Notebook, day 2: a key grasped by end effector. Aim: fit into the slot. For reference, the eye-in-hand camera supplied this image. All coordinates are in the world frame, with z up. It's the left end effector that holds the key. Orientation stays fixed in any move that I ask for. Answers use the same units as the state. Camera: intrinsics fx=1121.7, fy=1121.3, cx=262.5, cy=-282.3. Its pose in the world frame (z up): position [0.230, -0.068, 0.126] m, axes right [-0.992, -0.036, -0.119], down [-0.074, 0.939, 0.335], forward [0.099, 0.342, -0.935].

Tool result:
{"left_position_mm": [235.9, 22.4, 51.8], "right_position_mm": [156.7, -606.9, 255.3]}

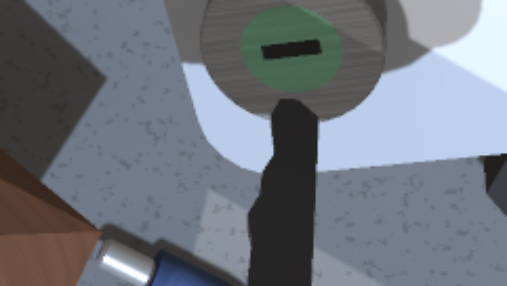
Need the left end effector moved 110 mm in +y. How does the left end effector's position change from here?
[0.0, 110.0, 0.0]
